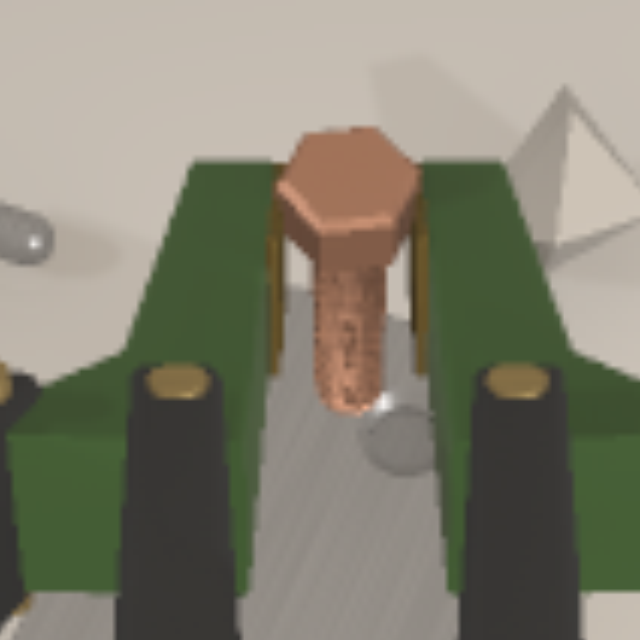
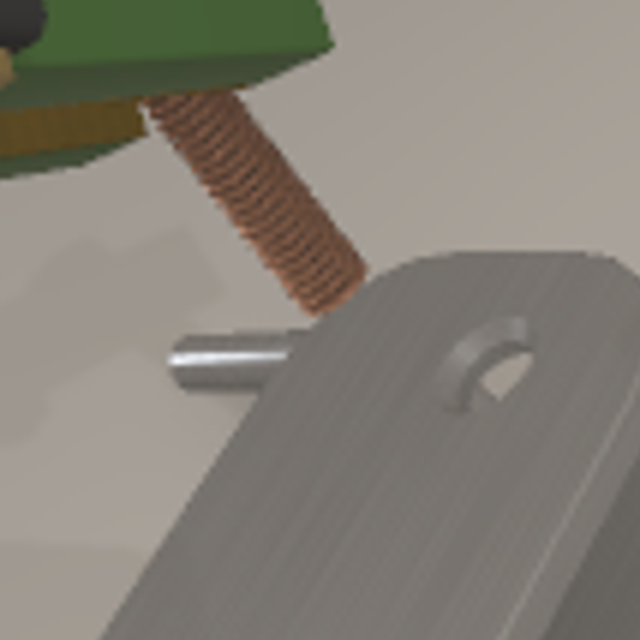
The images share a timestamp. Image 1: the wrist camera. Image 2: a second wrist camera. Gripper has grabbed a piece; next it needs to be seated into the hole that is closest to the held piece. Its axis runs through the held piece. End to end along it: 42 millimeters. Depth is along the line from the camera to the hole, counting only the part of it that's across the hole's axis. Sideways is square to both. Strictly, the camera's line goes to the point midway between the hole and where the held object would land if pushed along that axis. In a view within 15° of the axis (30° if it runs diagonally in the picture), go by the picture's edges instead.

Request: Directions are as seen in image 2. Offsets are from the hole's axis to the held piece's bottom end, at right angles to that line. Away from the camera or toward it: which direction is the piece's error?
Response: Away from the camera.
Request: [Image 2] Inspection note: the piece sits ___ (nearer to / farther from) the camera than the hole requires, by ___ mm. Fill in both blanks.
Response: Farther from, 4.6 mm
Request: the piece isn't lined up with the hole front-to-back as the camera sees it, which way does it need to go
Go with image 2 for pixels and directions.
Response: forward, toward the camera
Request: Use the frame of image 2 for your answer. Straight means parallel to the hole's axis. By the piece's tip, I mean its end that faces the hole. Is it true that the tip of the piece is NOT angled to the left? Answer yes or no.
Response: no
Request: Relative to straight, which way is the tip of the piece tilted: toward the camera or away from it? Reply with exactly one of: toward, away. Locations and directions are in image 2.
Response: toward
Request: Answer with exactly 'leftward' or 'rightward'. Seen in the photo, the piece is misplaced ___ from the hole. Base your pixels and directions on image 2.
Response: leftward
